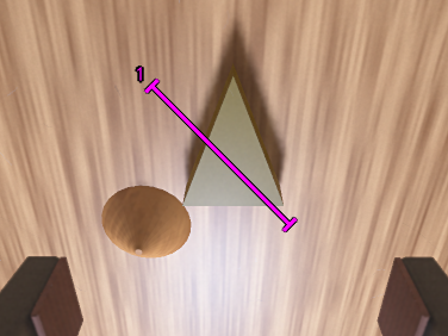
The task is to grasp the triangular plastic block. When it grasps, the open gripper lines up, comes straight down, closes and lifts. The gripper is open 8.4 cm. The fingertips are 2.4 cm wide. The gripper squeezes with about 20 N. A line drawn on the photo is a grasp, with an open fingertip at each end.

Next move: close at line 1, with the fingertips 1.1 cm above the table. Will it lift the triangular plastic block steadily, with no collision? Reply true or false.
true
